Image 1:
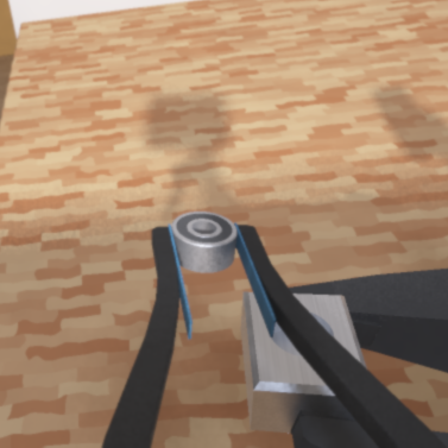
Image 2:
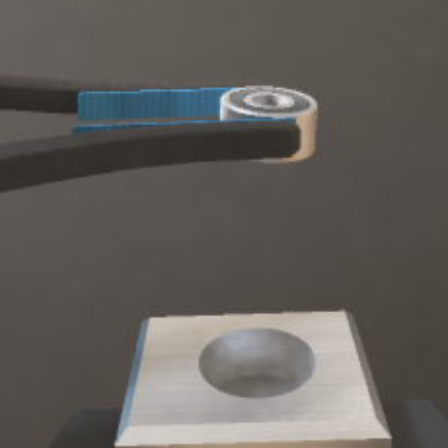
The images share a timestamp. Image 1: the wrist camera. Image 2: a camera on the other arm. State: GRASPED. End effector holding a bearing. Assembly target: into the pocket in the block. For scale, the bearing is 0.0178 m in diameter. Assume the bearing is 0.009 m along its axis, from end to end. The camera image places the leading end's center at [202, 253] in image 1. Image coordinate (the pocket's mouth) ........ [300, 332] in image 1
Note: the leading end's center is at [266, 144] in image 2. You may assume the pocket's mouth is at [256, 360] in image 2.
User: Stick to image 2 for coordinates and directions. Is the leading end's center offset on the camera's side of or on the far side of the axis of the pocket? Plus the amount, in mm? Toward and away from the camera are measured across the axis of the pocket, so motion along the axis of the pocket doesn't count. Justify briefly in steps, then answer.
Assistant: Image 2: leading end at [266, 144], pocket at [256, 360]
Image 1: leading end at [202, 253], pocket at [300, 332]
Let g be the gap along the axis, d the offset away from image 2's camera, and s the offset to the right in image 2
s ≈ 3.0 mm
In image 2 it looks 36.7 mm out along the axis: 0.84 g + 0.55 d - 0.01 s = 36.7
In image 1 it looks -28.2 mm across the axis (right is positive): -0.98 d - 0.22 s = -28.2
Solving: g = 25.3 mm, d = 28.1 mm
So: 28.1 mm to the far side
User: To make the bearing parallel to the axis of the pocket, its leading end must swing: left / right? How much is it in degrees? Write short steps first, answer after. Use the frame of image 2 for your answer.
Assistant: Leading end at [266, 144]
10 mm back along its center line: [270, 92]
If it were straight, that would be at [264, 91]
The difference has a component of 5.5 px right
At about 5.44 px/mm, that's 5.5 / 5.44 = 1.0 mm
Its back end leans asin(1.0 / 10) = 6° that way, so its leading end points left
So: 6° right
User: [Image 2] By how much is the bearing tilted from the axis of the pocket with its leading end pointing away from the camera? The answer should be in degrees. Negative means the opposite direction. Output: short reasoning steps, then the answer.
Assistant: If it were straight, the bearing would be seen about 72° from end-on
It's seen about 69° from end-on
Its back end leans 72 - 69 = 3° towards the camera, so its leading end points away from the camera
So: 3
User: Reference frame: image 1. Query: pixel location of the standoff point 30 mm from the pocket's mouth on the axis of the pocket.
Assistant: [311, 252]
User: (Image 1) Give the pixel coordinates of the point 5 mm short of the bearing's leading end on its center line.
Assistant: [203, 238]
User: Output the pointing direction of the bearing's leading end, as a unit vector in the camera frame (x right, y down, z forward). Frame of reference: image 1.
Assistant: [0.02, 0.90, 0.44]
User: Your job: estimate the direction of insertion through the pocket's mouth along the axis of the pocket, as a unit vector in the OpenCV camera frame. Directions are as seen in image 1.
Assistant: [0.10, 0.85, 0.51]
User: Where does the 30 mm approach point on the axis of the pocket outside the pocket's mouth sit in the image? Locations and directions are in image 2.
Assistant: [249, 173]
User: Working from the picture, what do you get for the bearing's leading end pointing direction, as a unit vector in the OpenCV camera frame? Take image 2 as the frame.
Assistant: [-0.05, 0.98, 0.21]
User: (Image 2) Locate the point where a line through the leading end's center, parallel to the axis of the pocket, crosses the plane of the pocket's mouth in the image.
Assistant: [271, 271]
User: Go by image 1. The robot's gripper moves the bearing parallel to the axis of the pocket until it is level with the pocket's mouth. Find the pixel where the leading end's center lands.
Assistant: [201, 317]
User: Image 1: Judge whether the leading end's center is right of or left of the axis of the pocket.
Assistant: Left
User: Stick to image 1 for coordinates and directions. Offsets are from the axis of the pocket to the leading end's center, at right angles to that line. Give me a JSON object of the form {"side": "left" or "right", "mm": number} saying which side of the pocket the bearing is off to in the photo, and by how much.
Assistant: {"side": "left", "mm": 28.4}
